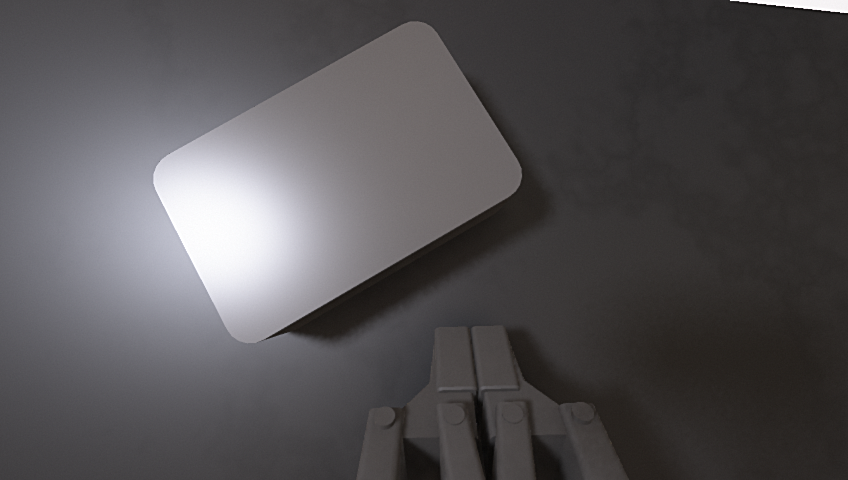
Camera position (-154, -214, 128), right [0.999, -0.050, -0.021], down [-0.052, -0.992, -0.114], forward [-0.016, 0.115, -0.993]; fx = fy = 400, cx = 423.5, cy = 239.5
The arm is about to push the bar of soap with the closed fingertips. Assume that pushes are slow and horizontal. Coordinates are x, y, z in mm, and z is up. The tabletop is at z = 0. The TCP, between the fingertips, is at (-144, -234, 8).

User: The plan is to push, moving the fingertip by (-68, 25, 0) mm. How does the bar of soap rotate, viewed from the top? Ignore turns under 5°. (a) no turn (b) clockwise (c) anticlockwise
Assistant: b

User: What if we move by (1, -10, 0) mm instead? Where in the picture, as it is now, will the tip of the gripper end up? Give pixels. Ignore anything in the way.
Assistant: (473, 389)

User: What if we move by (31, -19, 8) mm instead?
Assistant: (594, 425)

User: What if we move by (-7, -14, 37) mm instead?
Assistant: (454, 459)

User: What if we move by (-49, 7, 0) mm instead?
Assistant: (300, 336)
